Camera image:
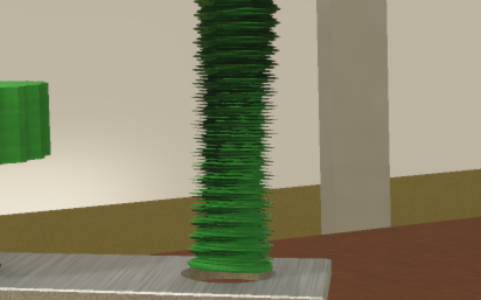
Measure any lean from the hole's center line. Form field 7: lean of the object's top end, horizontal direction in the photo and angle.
Right, 3.0°

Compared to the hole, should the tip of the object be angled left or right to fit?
Right.

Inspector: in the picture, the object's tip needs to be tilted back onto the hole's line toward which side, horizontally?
Right

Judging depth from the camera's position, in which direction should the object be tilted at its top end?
Toward the camera's position

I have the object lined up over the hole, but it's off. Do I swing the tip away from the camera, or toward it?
Away from the camera.

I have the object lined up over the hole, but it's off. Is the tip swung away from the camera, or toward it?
Toward the camera.
